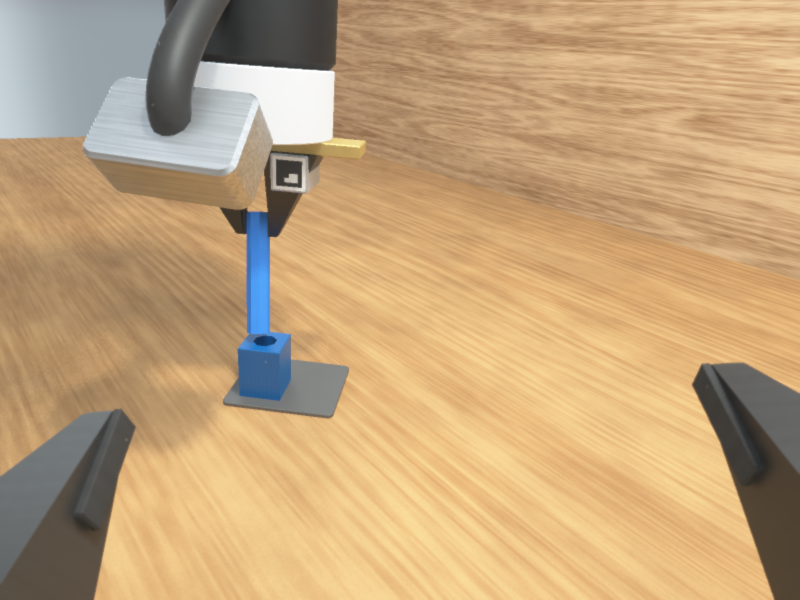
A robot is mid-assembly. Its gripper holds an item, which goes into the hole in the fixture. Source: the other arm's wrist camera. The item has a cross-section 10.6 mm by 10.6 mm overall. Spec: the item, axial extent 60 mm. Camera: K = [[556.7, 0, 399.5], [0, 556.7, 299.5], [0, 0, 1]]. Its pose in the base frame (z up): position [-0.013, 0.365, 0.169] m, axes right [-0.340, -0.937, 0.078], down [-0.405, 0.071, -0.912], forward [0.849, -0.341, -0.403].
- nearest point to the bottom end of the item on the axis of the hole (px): (265, 333)
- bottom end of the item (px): (258, 332)

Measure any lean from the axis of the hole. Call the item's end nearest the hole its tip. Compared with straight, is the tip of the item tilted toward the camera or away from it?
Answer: The tip is tilted 21° toward the camera.

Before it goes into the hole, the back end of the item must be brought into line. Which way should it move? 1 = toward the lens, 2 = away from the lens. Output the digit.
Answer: 1
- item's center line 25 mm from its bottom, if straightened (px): (257, 287)

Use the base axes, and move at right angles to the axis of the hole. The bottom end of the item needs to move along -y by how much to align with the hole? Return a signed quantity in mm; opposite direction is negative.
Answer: 3.1
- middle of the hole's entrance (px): (265, 340)

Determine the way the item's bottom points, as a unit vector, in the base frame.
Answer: [-0.35, 0.06, -0.94]

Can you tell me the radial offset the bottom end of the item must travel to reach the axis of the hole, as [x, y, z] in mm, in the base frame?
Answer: [-1.4, -3.1, 0.0]
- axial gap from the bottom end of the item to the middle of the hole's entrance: 4.3 mm
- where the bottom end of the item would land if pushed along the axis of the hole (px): (258, 340)

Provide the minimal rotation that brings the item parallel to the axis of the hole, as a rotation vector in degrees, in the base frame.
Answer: [-4, -20, 0]
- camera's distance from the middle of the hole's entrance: 29.3 cm

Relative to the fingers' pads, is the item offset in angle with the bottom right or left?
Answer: right

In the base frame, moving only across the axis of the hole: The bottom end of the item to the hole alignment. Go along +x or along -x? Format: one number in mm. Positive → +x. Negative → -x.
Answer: -1.4
